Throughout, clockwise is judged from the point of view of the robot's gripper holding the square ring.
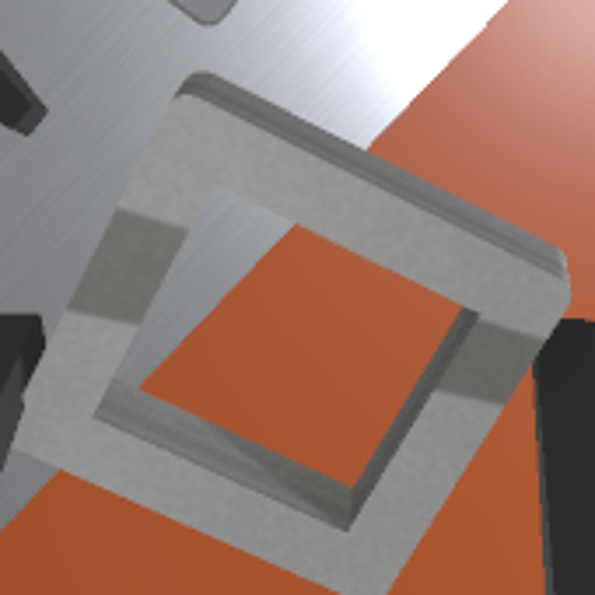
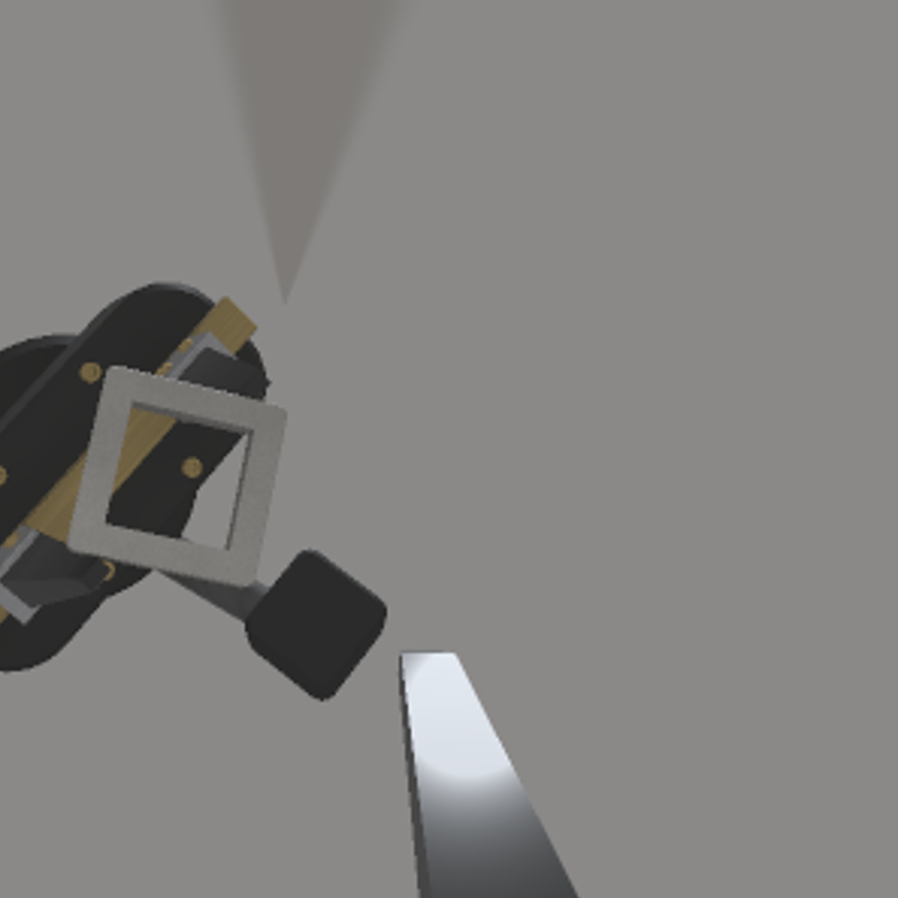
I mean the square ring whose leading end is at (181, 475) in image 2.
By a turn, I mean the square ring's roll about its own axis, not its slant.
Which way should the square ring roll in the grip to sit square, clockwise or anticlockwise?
Anticlockwise
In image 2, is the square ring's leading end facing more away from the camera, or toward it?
Toward
